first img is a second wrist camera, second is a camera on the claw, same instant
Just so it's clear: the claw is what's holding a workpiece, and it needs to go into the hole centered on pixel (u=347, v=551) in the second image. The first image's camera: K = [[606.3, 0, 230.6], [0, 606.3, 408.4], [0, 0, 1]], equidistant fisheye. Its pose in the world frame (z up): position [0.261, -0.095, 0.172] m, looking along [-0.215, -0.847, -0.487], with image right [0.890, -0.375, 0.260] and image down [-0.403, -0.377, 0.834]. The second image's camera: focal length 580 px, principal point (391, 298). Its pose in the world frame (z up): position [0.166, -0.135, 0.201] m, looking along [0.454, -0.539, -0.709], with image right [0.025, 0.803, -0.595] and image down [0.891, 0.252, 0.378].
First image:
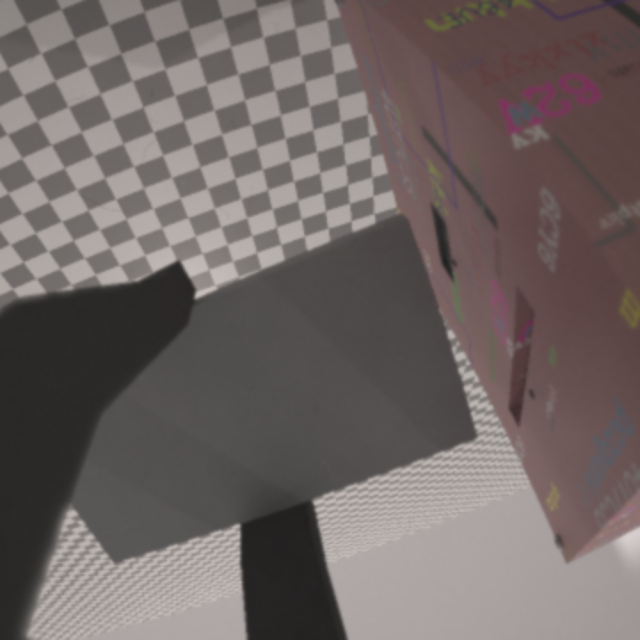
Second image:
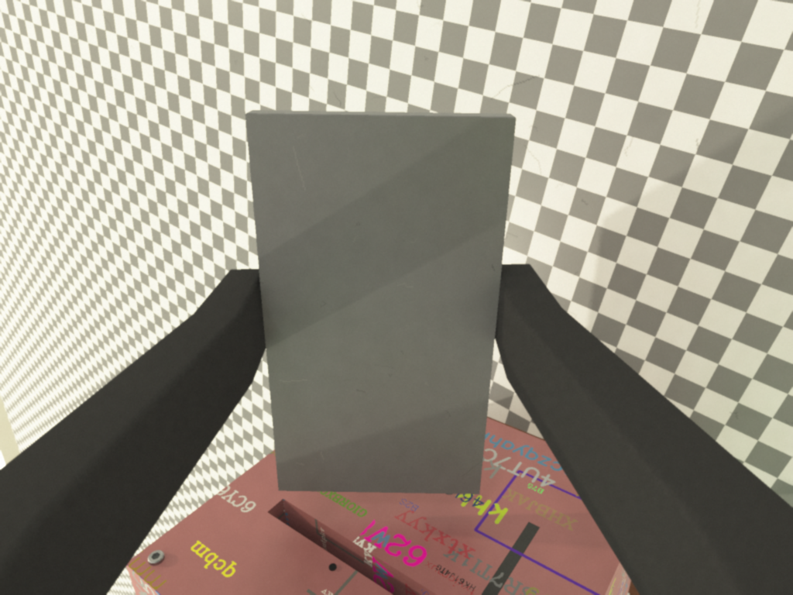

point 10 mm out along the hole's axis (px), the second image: (345, 524)
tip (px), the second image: (379, 485)
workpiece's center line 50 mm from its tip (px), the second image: (380, 320)

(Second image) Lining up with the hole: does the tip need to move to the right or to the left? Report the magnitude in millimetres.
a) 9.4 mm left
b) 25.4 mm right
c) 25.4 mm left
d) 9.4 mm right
a

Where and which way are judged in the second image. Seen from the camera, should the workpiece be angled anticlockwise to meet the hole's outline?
No
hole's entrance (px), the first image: (519, 369)
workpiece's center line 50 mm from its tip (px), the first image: (231, 415)
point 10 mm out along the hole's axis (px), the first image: (476, 389)

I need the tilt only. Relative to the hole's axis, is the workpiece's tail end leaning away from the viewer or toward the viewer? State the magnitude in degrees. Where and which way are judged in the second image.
away, 2°

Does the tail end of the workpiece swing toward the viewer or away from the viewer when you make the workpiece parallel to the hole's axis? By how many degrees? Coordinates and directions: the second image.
toward, 2°
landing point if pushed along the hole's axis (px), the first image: (485, 313)
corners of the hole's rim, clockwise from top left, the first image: (516, 283), (534, 311), (519, 429), (508, 408)
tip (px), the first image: (445, 332)

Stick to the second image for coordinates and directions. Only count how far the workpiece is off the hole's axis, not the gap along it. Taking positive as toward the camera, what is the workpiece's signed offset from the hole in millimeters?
-12.2 mm

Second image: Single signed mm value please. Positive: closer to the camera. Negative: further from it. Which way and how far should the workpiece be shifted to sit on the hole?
12.2
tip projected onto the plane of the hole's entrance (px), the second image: (380, 511)

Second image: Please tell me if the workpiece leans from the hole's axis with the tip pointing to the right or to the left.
left

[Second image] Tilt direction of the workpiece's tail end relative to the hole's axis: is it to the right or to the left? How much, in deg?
right, 2°
